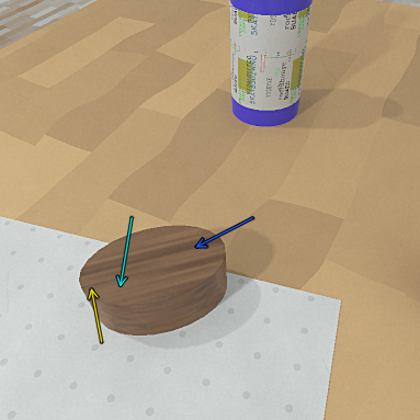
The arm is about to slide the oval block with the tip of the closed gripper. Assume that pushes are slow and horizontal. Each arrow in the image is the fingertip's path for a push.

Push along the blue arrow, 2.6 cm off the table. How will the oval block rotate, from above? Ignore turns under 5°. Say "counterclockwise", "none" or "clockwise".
none
